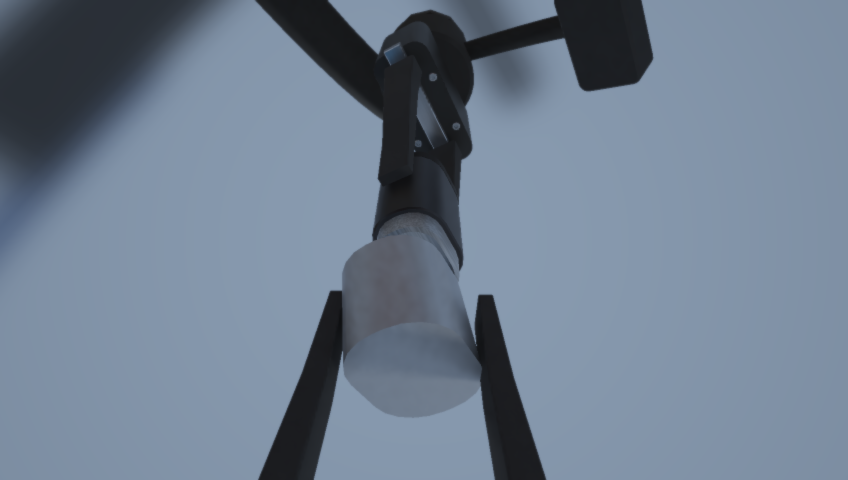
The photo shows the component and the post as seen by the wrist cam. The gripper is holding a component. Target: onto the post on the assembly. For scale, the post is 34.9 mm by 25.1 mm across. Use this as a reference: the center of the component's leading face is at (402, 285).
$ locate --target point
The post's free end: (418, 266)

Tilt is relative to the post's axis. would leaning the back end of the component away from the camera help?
no
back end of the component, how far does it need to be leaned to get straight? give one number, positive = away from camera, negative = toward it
-2°
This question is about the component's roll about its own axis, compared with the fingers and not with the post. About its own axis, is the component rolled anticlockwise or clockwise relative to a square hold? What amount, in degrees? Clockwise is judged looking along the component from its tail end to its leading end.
Anticlockwise, 27 deg
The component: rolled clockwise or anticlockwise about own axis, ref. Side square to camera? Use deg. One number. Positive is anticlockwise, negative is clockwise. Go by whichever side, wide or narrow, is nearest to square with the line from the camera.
21
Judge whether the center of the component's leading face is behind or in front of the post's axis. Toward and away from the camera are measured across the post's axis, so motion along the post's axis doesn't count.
In front
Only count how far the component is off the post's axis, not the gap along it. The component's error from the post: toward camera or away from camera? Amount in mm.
Toward camera, 10 mm.
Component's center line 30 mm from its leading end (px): (415, 365)
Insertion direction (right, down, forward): [0.01, -0.59, 0.80]
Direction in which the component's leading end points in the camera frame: [-0.14, -0.63, 0.77]
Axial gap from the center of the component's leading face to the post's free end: 21 mm
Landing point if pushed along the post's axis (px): (405, 244)
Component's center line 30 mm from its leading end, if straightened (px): (397, 363)
